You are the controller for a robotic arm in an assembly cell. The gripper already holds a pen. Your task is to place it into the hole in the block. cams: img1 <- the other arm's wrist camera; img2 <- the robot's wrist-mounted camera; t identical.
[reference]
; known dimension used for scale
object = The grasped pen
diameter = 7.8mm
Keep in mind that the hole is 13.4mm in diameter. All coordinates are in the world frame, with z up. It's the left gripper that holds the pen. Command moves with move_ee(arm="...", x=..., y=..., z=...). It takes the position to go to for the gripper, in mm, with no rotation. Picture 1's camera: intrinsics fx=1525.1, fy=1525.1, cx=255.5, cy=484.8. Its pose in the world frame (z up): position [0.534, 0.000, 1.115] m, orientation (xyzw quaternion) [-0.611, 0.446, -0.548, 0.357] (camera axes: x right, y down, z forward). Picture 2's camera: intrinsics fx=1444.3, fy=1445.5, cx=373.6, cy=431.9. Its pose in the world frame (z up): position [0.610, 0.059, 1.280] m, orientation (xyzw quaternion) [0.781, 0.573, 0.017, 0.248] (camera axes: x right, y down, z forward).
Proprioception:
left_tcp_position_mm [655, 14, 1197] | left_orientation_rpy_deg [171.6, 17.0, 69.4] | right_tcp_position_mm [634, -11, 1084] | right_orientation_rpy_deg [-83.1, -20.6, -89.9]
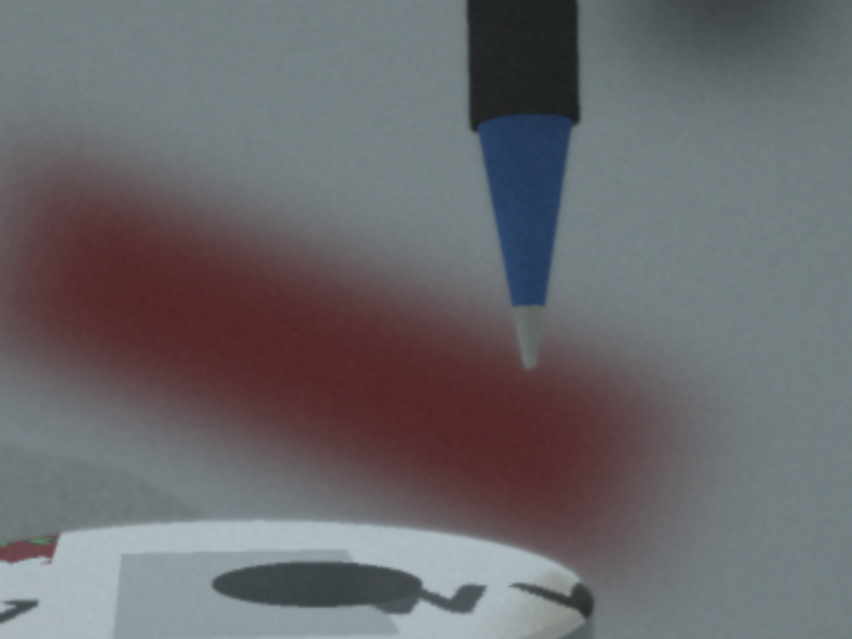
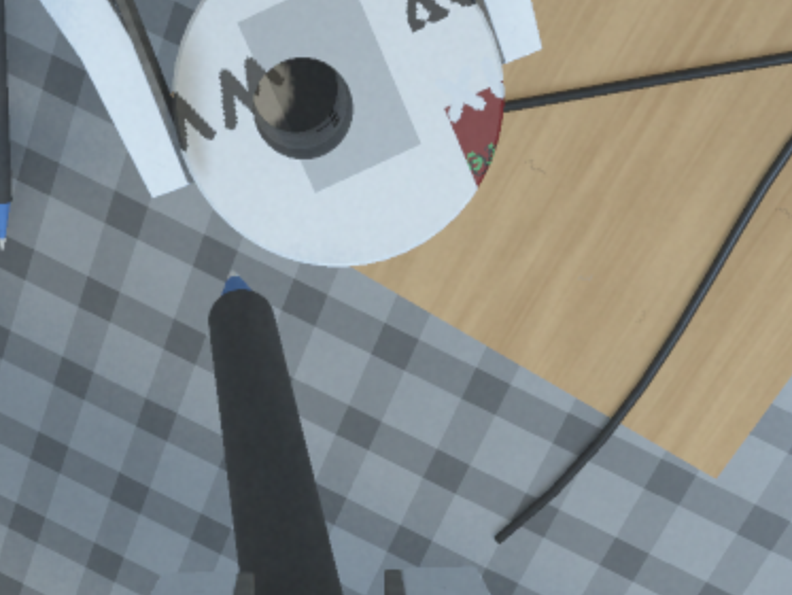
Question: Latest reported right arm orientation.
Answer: [-83.1, -20.6, -89.9]
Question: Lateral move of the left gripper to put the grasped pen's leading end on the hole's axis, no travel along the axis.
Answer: move_ee(arm="left", x=640, y=29, z=1191)
